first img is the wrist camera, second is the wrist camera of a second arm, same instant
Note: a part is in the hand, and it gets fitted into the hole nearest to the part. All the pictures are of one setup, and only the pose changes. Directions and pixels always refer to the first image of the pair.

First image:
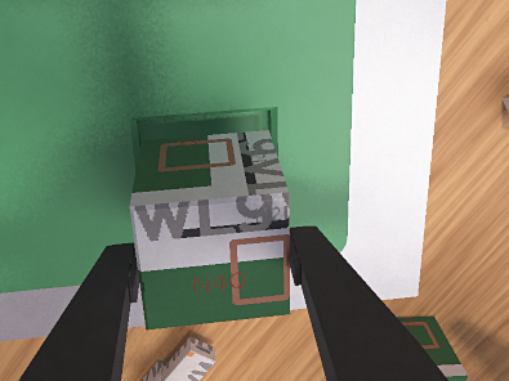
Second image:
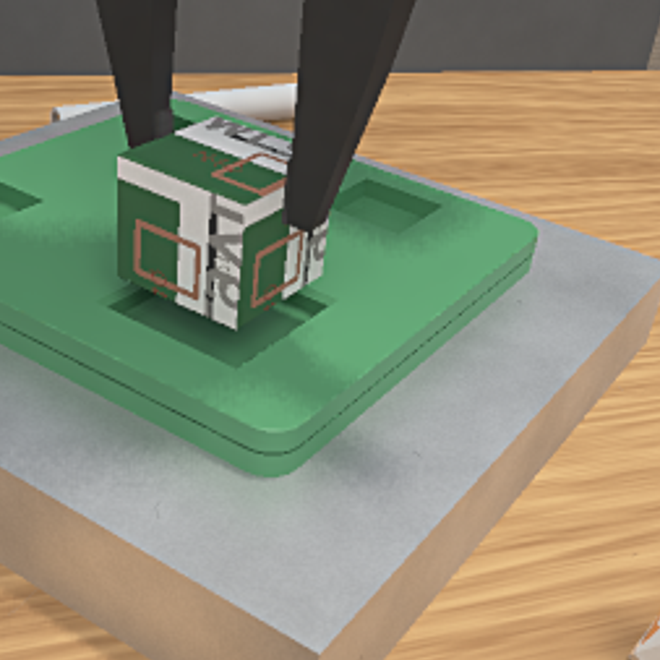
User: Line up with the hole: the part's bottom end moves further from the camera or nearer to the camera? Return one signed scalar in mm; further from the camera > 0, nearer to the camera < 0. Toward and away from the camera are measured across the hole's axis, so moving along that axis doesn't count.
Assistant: 0.0
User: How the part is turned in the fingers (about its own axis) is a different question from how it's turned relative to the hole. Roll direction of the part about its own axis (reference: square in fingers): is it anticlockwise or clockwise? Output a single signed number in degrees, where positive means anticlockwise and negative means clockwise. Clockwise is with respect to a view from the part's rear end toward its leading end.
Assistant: 0
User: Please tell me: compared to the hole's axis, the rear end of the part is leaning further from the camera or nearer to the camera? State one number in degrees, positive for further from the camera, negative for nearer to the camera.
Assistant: 0
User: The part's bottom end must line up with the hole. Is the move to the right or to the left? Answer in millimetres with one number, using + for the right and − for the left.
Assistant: 0.0
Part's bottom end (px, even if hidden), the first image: [209, 188]

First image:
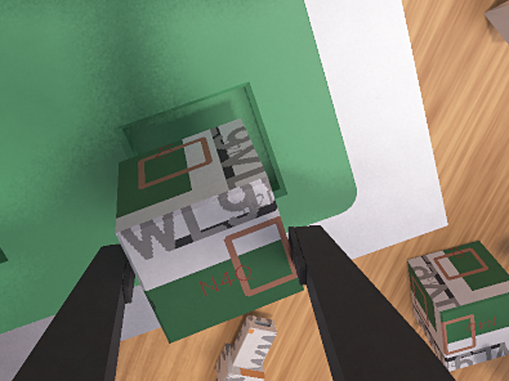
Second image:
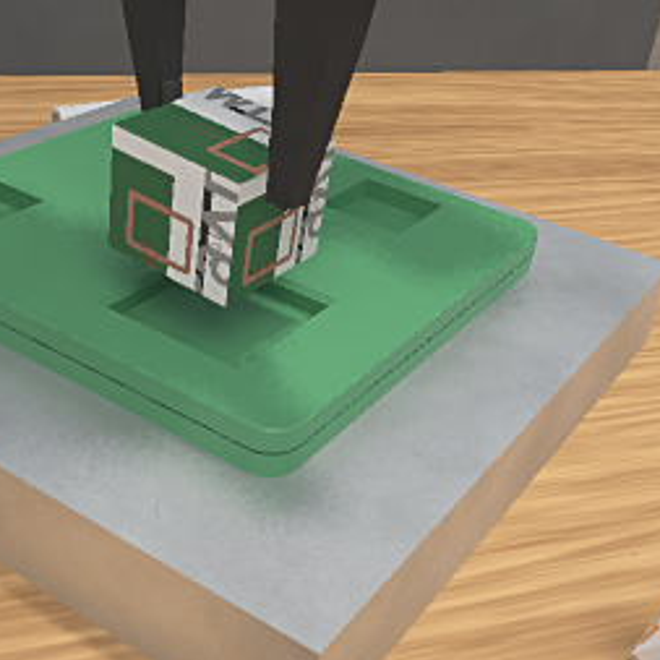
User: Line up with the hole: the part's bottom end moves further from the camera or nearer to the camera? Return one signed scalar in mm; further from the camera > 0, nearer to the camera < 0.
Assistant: -0.8
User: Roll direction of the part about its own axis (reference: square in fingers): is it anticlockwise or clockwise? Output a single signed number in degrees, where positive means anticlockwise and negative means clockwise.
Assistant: 14
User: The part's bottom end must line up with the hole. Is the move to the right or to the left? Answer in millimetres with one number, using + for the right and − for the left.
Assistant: 2.4
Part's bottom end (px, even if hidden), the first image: [199, 189]

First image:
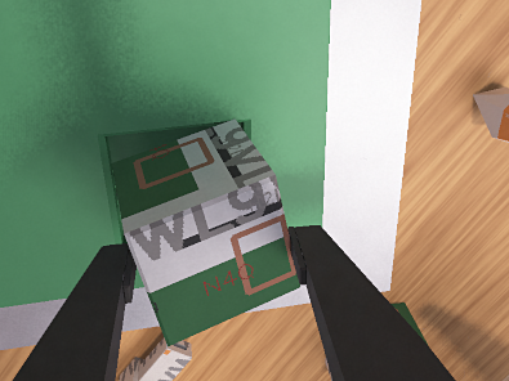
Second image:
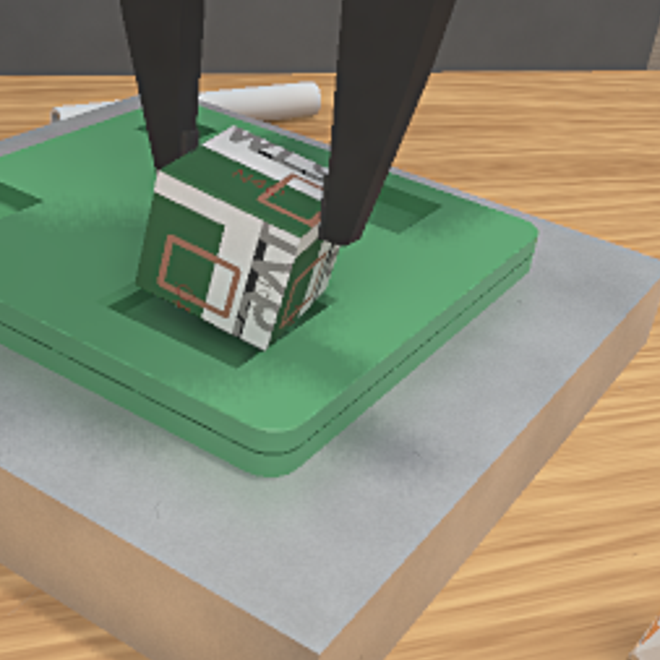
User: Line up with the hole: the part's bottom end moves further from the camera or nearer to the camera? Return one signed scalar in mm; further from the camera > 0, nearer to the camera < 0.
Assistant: 1.8
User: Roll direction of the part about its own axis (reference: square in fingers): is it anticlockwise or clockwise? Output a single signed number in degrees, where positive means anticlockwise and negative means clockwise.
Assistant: 10
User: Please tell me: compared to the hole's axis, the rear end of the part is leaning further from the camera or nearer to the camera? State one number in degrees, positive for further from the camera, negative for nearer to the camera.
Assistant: -3
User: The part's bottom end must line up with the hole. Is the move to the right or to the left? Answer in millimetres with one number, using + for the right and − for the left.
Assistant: -2.5
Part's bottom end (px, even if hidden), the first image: [190, 190]
